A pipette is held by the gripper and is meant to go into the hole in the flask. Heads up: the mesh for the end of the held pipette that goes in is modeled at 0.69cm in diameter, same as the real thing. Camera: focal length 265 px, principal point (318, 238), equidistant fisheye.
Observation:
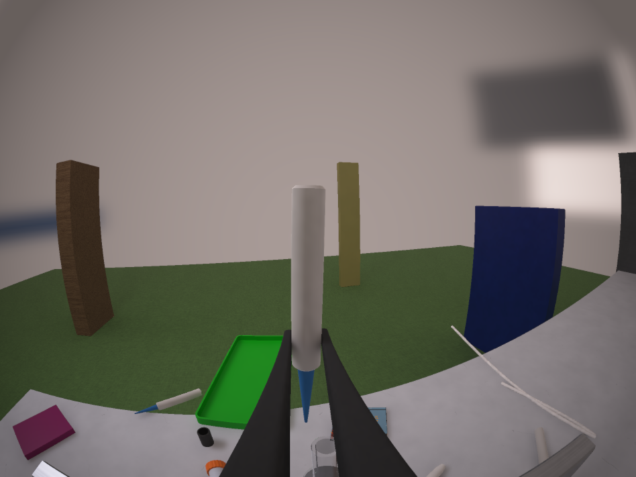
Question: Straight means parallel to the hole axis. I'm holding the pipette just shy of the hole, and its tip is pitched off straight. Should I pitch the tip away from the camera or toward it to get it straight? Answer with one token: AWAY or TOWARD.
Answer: TOWARD
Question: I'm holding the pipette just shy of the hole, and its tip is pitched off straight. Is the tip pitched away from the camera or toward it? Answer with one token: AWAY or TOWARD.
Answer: AWAY
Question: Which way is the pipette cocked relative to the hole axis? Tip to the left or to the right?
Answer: Left
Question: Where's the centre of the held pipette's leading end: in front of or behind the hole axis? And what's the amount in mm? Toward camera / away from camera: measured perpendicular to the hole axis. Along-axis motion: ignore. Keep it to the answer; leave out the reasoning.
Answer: In front, 4 mm
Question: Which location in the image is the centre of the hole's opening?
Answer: (326, 446)
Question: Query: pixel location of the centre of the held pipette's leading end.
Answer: (306, 421)
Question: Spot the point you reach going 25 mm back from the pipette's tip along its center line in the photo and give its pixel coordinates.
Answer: (306, 381)
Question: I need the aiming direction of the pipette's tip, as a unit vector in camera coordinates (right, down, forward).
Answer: [-0.02, 0.99, 0.15]
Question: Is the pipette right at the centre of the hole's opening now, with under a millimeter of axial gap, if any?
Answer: No
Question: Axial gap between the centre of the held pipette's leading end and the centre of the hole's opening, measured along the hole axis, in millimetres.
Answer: 25 mm
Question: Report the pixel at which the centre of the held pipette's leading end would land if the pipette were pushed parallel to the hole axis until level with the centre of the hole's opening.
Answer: (308, 452)
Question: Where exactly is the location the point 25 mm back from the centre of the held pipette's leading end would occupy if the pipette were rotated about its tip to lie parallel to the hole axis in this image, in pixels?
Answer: (303, 380)
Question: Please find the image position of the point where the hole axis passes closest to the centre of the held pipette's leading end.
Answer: (325, 415)
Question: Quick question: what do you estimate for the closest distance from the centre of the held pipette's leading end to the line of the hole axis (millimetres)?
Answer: 10 mm
